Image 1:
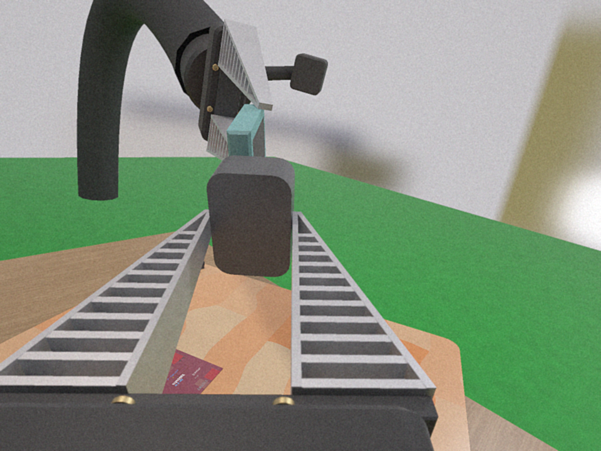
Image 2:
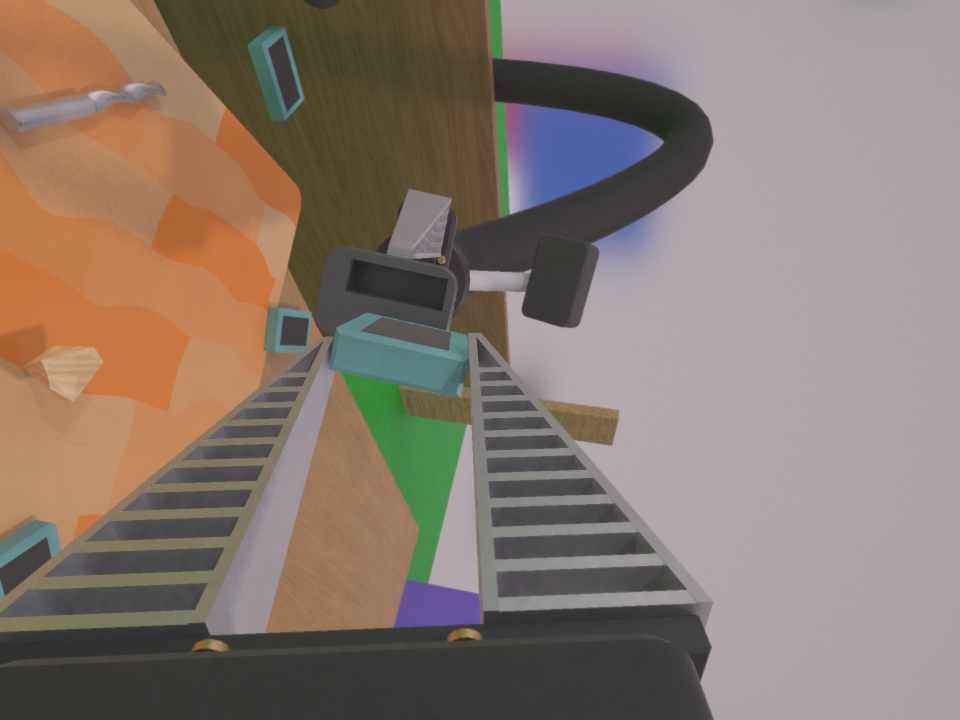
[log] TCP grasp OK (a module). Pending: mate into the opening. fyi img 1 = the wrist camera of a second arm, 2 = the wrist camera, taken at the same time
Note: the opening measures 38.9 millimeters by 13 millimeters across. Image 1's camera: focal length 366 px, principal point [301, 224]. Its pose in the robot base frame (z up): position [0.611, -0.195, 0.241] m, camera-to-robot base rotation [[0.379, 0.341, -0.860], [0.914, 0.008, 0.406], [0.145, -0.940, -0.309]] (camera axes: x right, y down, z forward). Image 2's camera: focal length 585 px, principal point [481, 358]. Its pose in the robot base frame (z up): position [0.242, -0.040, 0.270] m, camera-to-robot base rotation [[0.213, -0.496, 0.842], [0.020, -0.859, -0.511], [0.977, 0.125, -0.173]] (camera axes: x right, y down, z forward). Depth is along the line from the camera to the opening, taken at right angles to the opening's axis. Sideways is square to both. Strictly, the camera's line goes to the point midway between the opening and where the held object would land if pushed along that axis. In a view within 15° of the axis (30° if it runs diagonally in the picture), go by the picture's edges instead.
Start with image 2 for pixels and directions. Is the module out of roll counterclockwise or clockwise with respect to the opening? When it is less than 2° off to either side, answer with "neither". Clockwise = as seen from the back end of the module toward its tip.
neither
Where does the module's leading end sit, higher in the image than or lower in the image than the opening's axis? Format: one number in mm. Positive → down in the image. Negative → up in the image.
20.1
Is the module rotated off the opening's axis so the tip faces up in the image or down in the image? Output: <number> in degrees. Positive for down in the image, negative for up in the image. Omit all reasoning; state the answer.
-1
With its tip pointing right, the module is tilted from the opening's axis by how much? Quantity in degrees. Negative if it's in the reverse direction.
-1
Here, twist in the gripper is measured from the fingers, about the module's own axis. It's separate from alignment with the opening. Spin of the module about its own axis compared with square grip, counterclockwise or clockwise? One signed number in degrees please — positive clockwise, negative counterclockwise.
14
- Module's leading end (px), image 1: [240, 167]
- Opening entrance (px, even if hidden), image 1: [272, 201]
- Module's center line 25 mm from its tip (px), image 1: [248, 151]
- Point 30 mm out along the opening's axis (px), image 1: [278, 177]
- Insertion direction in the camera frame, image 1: [-0.05, 0.50, -0.86]
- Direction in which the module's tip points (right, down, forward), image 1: [-0.03, 0.52, -0.85]
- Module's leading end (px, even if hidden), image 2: [414, 339]
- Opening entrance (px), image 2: [396, 285]
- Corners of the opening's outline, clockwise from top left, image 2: [351, 258], [448, 279], [441, 311], [345, 291]
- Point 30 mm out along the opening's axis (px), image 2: [386, 285]
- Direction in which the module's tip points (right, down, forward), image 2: [-0.04, -0.15, 0.99]
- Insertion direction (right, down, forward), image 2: [-0.03, -0.13, 0.99]
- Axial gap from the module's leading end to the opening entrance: 13.4 mm
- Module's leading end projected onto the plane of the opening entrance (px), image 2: [417, 335]
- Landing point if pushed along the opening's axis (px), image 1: [235, 177]
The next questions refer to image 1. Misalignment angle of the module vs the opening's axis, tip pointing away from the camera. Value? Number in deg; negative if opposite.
0
